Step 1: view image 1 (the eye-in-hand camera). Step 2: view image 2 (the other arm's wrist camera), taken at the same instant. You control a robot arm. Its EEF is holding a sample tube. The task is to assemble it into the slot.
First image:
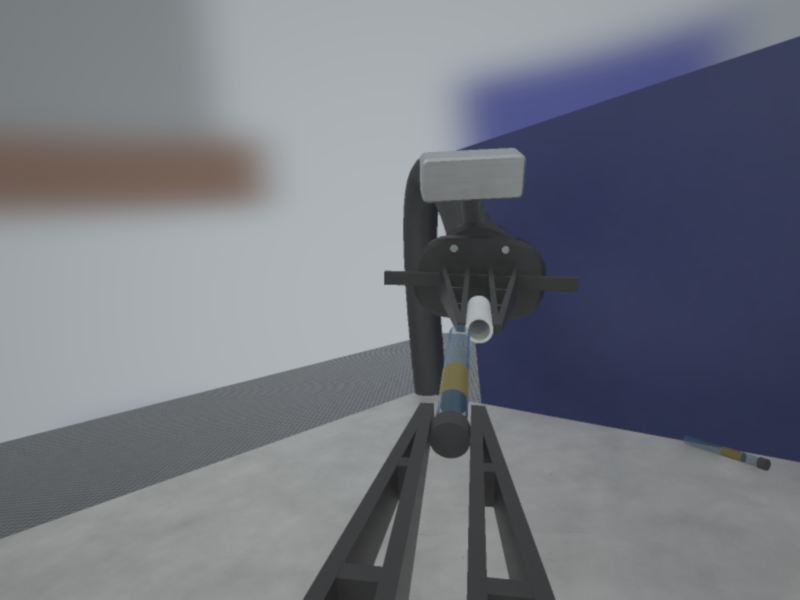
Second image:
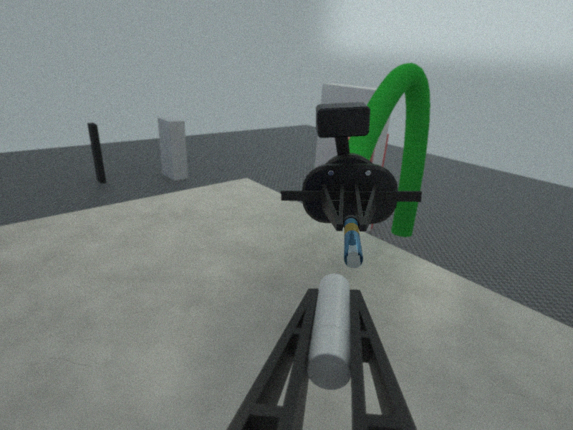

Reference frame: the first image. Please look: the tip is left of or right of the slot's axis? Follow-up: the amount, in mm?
Left, 7.5 mm

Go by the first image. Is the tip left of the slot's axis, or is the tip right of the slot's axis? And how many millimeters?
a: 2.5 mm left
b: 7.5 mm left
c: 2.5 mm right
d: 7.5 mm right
b

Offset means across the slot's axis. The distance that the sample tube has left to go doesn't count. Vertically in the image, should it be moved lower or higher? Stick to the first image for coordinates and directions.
Lower

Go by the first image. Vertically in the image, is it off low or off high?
High

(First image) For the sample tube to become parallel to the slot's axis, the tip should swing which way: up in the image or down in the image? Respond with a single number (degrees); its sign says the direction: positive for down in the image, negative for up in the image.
5.2

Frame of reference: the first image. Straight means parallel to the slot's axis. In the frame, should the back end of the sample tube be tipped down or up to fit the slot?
up

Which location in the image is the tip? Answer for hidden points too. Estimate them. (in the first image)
(459,334)

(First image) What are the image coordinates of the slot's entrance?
(479,329)

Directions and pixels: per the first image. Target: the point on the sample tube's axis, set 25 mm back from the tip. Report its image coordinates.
(457,360)

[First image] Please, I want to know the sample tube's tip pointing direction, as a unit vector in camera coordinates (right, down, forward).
[0.15, -0.29, 0.95]

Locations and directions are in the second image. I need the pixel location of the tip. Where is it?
(353,260)

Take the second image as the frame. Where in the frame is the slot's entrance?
(334,287)

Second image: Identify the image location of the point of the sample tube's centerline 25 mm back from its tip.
(352,243)

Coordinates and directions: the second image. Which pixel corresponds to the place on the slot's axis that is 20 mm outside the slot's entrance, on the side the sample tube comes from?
(335,264)

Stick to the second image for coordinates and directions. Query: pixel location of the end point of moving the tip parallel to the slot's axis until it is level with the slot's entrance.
(354,280)

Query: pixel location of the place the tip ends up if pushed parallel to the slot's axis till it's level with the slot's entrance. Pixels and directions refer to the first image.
(461,322)
